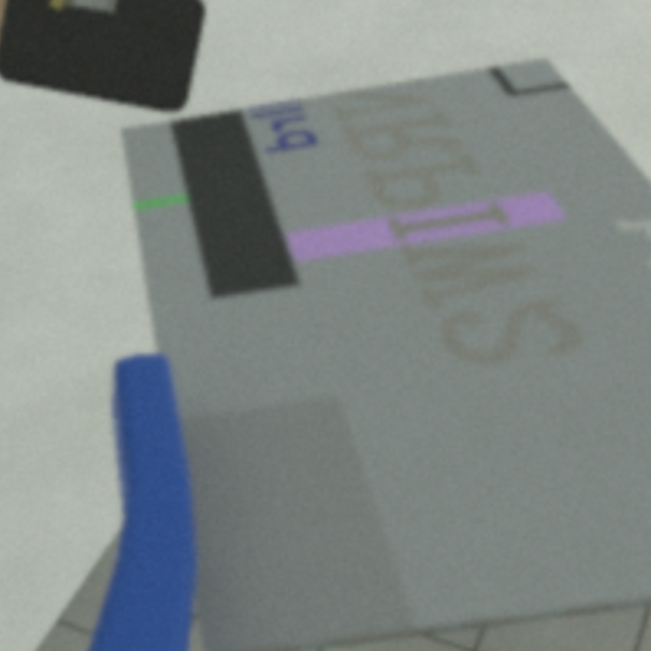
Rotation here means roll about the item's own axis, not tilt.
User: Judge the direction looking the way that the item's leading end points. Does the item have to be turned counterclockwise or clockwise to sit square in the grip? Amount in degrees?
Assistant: Clockwise, 11°

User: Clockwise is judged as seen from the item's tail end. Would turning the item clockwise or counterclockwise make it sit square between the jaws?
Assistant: Clockwise

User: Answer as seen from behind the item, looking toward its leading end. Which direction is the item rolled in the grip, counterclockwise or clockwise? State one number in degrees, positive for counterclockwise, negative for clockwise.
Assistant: 11

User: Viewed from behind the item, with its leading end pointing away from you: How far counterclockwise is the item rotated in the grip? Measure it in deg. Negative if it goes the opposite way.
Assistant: 11
